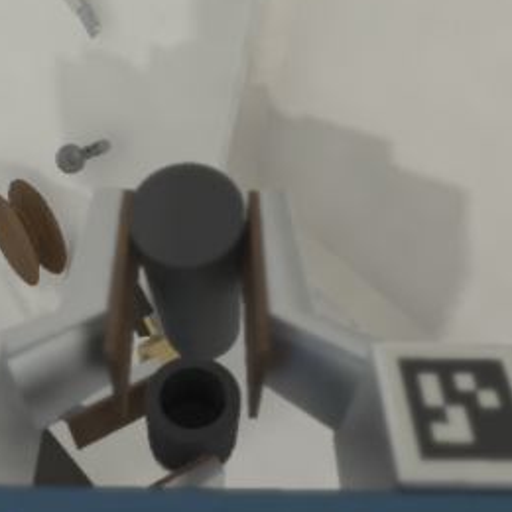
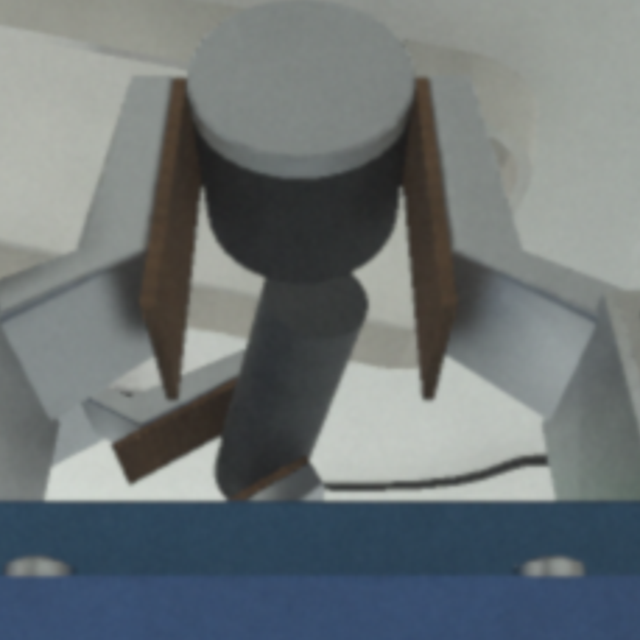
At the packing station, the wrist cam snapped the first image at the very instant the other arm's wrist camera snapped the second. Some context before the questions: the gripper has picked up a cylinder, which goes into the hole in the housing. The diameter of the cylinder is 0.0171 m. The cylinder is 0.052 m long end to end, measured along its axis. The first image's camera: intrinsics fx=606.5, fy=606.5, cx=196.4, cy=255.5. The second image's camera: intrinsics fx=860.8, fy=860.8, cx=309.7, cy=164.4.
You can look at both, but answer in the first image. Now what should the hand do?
Tilt the cylinder's back end 3 degrees to the right and 17 degrees further from the camera, pivoting on its tip. Shift the cylinder 0.18 cm to the left and 0.33 cm nearer to the camera. Then push it straight in.
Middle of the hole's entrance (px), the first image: (192, 397)
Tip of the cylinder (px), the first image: (201, 323)
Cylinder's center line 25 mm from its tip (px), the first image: (195, 281)
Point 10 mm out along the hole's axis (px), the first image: (193, 377)
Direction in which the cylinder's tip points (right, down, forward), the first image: [0.05, 0.41, 0.91]
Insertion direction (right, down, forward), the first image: [-0.01, 0.65, 0.76]
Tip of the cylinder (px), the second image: (316, 294)
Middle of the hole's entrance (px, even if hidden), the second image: (302, 203)
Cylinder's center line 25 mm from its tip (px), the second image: (284, 389)
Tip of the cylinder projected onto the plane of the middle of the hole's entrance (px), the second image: (317, 184)
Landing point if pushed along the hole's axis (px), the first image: (200, 385)

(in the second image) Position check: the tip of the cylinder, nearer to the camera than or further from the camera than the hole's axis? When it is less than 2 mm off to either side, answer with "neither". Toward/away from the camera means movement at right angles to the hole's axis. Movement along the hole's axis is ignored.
Further

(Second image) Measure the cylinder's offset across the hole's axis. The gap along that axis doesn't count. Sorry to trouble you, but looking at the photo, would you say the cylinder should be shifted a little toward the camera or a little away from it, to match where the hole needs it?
toward
